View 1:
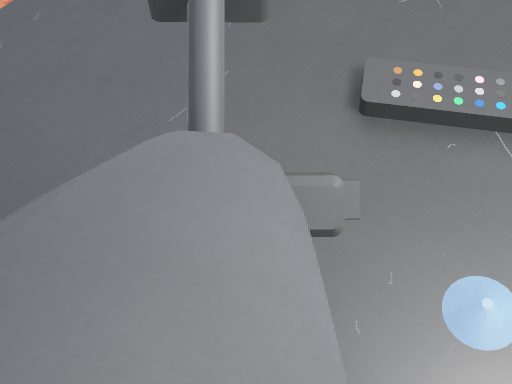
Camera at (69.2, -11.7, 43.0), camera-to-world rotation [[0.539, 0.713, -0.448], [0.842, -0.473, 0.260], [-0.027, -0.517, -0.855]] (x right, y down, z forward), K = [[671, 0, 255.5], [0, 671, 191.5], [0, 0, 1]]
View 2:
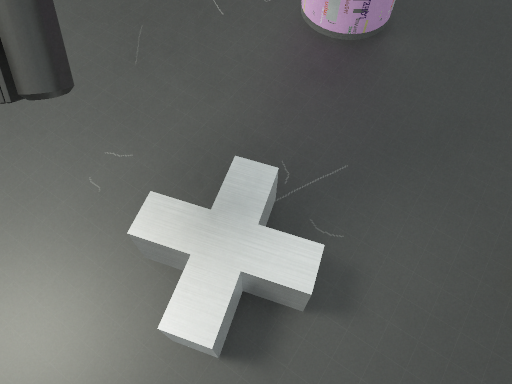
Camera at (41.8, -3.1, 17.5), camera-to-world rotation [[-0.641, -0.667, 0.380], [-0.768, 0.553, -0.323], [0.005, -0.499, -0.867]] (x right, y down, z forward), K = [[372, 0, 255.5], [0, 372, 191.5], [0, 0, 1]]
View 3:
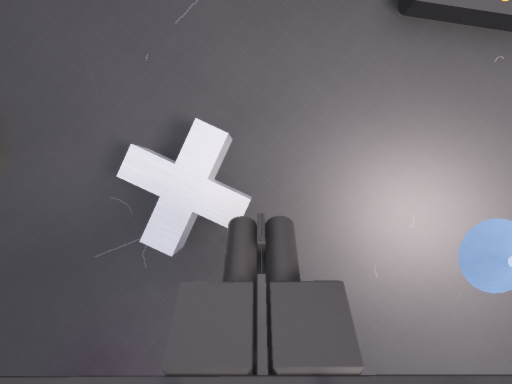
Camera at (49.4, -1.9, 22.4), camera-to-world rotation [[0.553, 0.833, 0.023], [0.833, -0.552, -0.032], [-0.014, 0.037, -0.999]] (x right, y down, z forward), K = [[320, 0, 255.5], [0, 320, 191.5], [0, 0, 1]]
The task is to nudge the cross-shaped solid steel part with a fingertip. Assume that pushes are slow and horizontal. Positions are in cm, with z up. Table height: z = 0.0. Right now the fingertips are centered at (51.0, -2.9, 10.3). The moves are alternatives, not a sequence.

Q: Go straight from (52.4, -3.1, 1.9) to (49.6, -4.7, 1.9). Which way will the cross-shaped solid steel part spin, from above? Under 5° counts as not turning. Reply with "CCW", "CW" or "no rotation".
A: no rotation

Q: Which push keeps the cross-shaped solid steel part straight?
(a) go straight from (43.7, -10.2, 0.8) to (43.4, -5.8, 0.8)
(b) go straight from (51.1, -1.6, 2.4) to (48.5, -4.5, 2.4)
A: (b)
